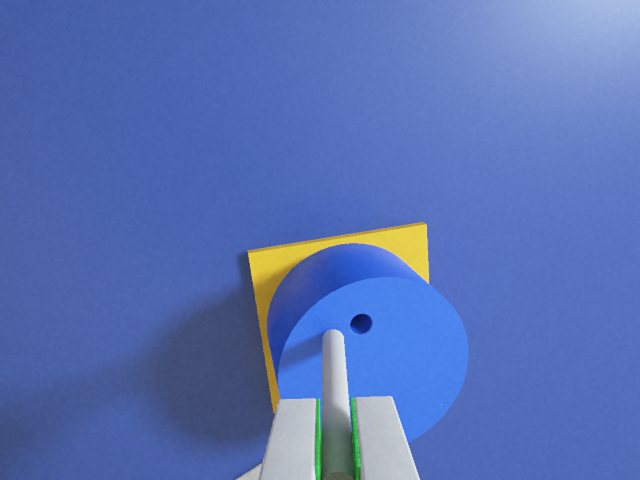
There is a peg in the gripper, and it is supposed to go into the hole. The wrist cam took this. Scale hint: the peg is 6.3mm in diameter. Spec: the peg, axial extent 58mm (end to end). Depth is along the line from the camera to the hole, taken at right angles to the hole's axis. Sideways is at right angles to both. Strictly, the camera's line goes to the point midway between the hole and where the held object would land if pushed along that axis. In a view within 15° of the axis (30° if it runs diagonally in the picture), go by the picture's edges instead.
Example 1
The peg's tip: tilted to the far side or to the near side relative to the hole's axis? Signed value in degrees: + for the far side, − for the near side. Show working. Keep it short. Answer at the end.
Tip at (333, 339)
50 mm back along its center line: (337, 457)
If it were straight, that would be at (388, 454)
The difference has a component of 19.3 px to the near side
At about 4.03 px/mm, that's 19.3 / 4.03 = 4.8 mm
Its tail end leans asin(4.8 / 50) = 6° that way, so its tip points to the far side
So: +6
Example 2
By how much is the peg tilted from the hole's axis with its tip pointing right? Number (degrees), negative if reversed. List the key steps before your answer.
Tip at (333, 339)
50 mm back along its center line: (337, 457)
If it were straight, that would be at (388, 454)
The difference has a component of 45.4 px left
At about 5.05 px/mm, that's 45.4 / 5.05 = 9.0 mm
Its tail end leans asin(9.0 / 50) = 10° that way, so its tip points right
So: +10
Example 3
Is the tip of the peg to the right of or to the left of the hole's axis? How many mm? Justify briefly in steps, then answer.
Tip at (333, 339), hole at (361, 324)
Gap along the axis ≈ 0.8 mm
Pushed straight in, it lands at (332, 337)
Its miss has a component of 31.4 px left
Scale that way ≈ 3.38 px/mm
Offset = 31.4 / 3.38 = 9.3 mm
So: 9.3 mm left
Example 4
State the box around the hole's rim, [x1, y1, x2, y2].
[350, 314, 371, 334]
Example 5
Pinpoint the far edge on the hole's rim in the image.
(365, 333)
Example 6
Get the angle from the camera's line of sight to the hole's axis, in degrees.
30
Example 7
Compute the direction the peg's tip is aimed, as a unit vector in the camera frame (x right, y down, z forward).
[0.01, -0.28, 0.96]
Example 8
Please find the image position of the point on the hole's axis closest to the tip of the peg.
(361, 325)
